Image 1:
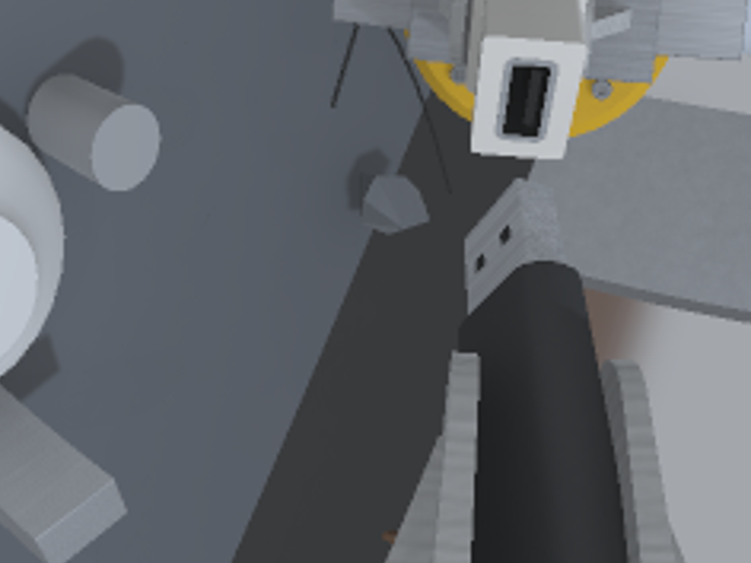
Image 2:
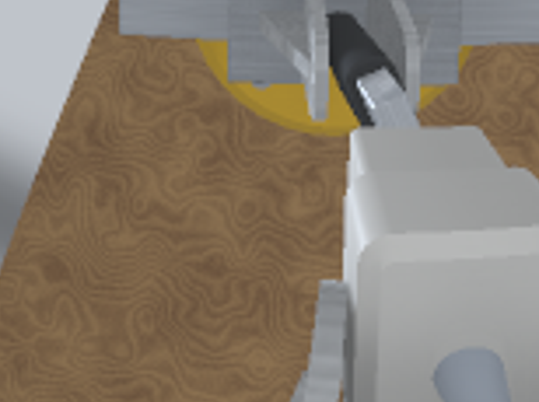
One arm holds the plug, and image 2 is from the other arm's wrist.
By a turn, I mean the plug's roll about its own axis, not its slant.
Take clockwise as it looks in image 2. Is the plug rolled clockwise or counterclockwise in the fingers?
counterclockwise

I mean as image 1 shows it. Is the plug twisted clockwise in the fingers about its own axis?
yes

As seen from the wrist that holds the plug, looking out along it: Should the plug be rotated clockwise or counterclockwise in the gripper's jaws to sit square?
counterclockwise

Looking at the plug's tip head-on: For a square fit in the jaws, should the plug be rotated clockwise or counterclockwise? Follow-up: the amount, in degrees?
23.5° clockwise
